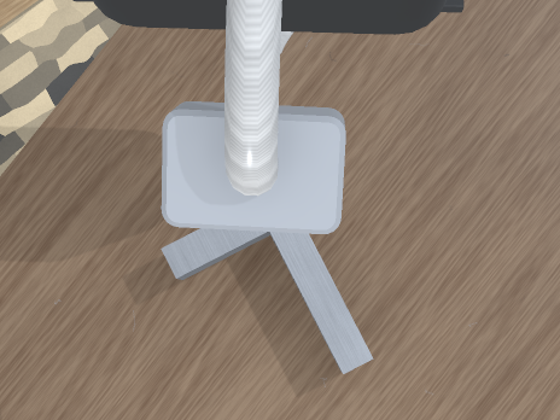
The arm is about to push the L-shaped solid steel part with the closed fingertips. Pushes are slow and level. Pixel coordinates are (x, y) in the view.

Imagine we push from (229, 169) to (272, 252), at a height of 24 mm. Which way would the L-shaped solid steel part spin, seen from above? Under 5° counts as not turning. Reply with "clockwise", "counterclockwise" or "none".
none
